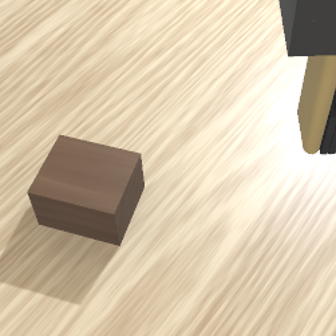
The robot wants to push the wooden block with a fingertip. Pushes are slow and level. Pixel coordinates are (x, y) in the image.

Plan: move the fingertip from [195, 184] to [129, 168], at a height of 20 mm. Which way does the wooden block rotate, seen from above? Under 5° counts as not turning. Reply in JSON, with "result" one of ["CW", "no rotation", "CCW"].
{"result": "CCW"}
